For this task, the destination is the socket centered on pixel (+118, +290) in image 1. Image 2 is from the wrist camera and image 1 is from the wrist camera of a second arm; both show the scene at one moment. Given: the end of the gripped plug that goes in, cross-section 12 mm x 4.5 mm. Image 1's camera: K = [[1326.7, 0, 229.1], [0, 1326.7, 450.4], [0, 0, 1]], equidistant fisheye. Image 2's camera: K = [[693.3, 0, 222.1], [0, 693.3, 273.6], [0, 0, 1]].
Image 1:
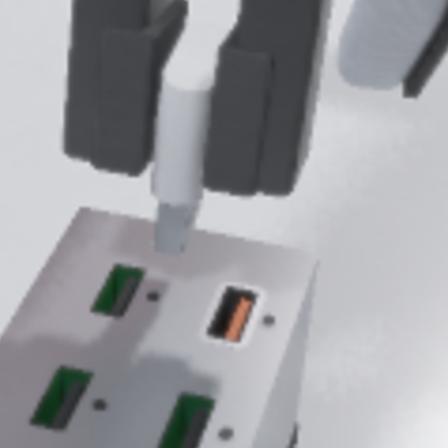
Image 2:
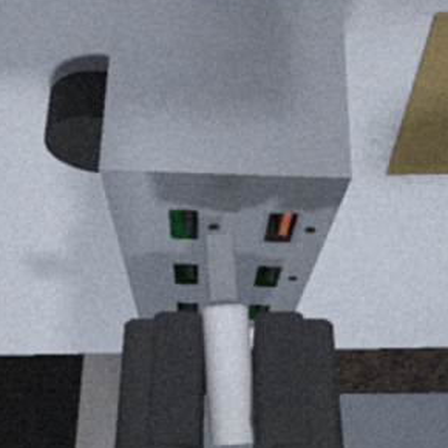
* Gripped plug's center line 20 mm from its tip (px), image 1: [190, 127]
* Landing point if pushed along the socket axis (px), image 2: [220, 204]
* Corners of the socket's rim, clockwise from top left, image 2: [167, 209], [198, 210], [198, 239], [170, 238]
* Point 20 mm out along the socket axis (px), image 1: [120, 177]
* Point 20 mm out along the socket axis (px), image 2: [179, 330]
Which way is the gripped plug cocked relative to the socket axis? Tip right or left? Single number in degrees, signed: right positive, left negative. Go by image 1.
-3
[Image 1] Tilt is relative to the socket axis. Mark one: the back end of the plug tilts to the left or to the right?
right
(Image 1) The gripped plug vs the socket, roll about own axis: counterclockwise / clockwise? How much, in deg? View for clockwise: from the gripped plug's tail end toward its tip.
Counterclockwise, 1 degree
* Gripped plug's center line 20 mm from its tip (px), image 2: [227, 362]
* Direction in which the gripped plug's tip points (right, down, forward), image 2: [-0.07, -0.97, 0.22]
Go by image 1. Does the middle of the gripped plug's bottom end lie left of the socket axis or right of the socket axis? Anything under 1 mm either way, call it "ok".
Right
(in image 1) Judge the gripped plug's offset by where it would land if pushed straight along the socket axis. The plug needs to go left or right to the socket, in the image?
Left
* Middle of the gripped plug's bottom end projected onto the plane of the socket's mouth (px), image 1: [175, 266]
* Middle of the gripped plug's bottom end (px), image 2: [219, 242]
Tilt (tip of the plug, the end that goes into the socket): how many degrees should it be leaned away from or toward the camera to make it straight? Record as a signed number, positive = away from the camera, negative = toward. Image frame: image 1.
-9°
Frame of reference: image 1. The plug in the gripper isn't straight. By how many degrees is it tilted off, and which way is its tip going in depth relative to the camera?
9°, tip away from the camera
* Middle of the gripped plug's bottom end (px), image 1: [177, 228]
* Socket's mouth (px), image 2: [183, 225]
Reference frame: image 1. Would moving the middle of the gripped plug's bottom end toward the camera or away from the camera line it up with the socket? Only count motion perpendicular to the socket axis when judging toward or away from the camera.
Toward
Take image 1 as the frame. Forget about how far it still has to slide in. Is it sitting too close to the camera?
No
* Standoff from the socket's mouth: 7.0 mm
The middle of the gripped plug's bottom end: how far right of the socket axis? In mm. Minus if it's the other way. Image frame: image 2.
+6.3
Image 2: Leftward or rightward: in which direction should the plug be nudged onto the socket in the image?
Leftward
